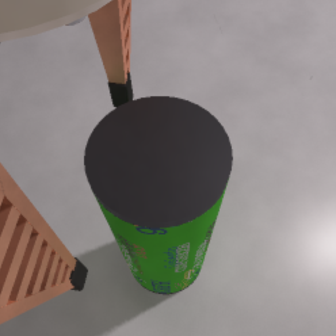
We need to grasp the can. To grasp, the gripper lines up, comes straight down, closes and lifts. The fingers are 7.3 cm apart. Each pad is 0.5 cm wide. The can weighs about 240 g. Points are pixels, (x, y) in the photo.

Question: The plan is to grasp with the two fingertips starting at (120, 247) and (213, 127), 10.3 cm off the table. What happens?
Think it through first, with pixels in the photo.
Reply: Way in: clear.
The fingers overlap it by 3.1 cm from their tips.
Width at the pads: 5.3 cm
Once gripped, the pads press on it head-on.
Weight: about 240 g
Center of mass: (163, 222), 0.3 cm horizontally from the middle of where it's gripped
The pads can hold that.
Answer: It's held firmly, and lifts cleanly.
